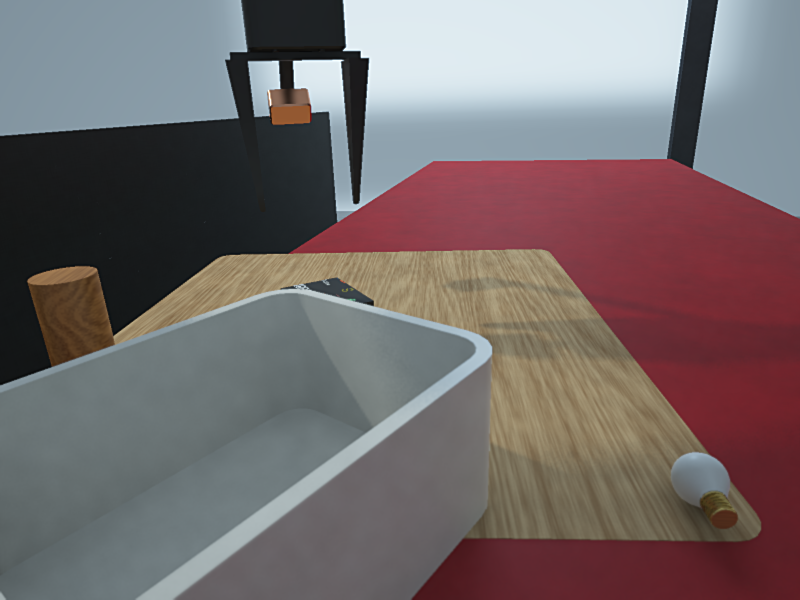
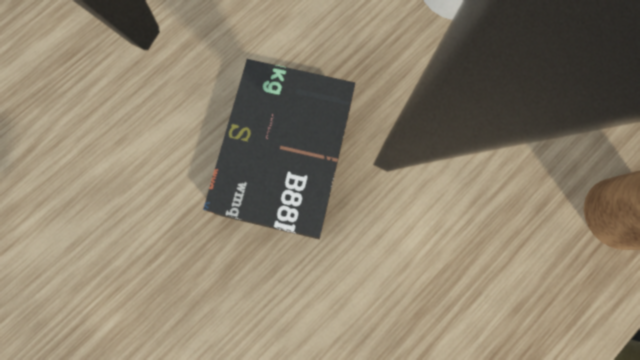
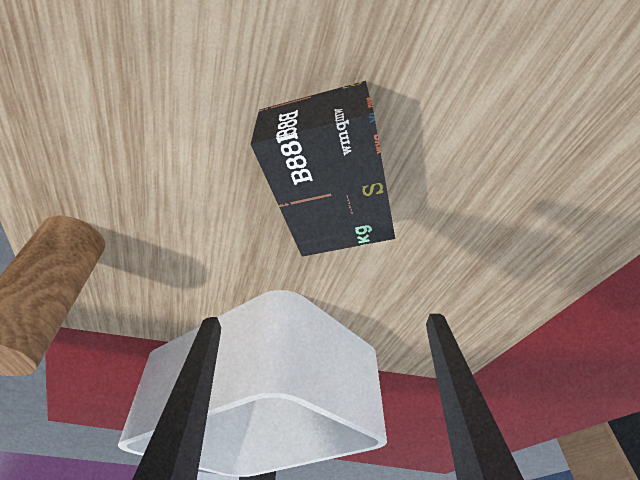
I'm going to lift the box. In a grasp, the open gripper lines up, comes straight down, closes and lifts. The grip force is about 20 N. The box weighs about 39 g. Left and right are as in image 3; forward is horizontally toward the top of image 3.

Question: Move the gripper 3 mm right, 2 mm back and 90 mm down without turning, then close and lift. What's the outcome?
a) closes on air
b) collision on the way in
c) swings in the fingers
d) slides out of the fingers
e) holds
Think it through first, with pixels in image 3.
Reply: Open fingertips: (257, 178) and (395, 176)
Their height above the table: 22 mm
Way in: clear.
The fingers overlap it by 13 mm from their tips.
Width at the pads: 60 mm
Once gripped, the pads press on it about 15° from head-on.
Weight: about 39 g
Center of mass: (330, 177), 3 mm horizontally from the middle of where it's gripped
The pads can hold that.
Answer: e
